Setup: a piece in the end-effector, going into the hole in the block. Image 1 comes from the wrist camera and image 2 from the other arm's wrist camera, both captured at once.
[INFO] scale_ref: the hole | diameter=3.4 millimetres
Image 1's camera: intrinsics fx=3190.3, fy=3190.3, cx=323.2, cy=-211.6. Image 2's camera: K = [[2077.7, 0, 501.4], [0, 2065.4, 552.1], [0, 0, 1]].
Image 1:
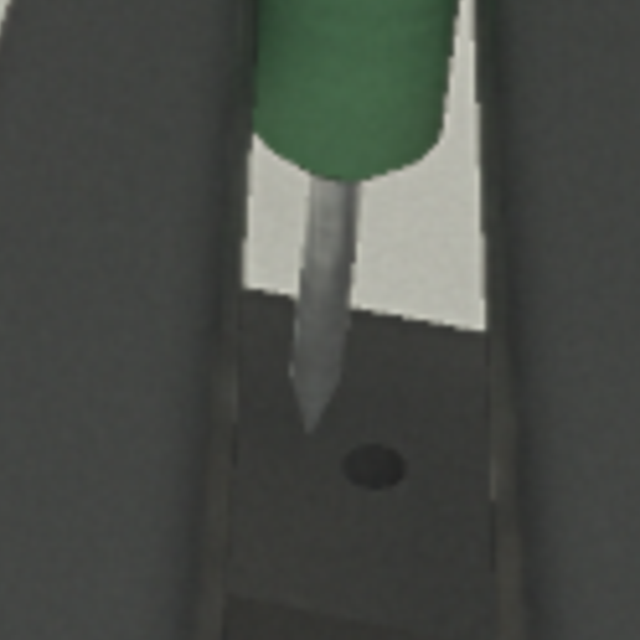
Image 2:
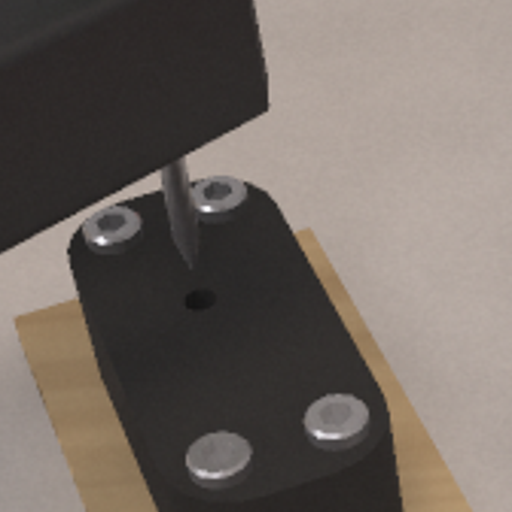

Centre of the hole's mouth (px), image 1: [374, 466]
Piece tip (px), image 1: [309, 430]
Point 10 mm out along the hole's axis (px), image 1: [381, 321]
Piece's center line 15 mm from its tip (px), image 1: [333, 210]
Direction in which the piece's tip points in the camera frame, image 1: [-0.09, 0.84, 0.53]
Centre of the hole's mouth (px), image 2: [200, 299]
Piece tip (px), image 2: [193, 268]
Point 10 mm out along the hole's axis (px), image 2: [182, 221]
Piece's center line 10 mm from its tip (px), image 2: [177, 192]
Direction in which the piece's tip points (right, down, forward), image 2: [0.03, 0.64, 0.77]
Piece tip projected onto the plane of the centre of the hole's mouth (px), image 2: [194, 277]
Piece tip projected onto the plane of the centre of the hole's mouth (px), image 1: [308, 446]
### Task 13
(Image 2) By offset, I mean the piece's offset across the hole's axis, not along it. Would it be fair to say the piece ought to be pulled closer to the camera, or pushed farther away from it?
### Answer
pulled
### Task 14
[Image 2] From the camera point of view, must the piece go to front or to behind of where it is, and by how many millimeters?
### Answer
To front, 4 mm
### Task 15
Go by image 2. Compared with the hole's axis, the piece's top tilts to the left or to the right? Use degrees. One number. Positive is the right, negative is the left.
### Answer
1
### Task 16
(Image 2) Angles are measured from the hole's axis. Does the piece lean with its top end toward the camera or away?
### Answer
toward
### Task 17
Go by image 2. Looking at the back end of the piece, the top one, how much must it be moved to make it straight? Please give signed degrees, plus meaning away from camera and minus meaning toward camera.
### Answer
+3°
